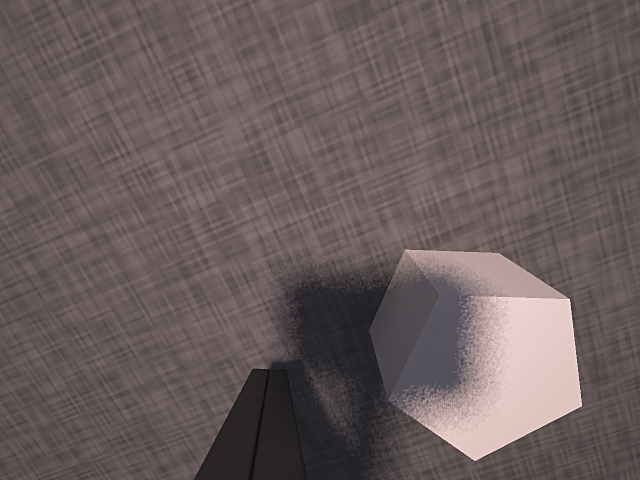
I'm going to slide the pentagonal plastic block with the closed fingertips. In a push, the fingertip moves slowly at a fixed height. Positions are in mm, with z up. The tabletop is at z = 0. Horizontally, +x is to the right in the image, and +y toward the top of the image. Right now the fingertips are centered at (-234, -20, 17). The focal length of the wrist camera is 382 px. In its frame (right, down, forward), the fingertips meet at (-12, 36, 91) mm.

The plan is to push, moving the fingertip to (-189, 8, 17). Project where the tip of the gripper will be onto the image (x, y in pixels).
(468, 277)

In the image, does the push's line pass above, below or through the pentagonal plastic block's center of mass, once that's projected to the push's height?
Above it

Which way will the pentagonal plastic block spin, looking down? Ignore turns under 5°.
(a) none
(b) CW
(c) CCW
b
